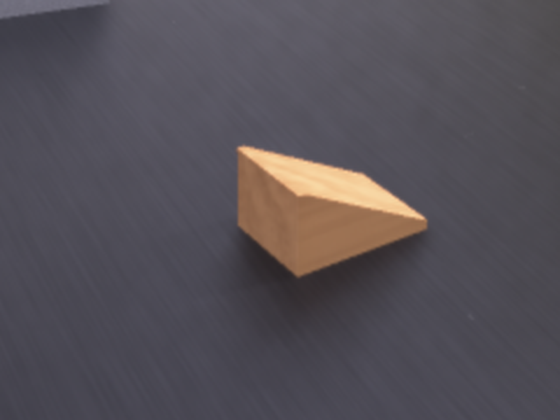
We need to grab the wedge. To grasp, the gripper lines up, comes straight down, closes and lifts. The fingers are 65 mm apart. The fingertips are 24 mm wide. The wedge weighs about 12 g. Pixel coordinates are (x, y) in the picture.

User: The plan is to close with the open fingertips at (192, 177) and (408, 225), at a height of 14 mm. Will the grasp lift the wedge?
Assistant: No
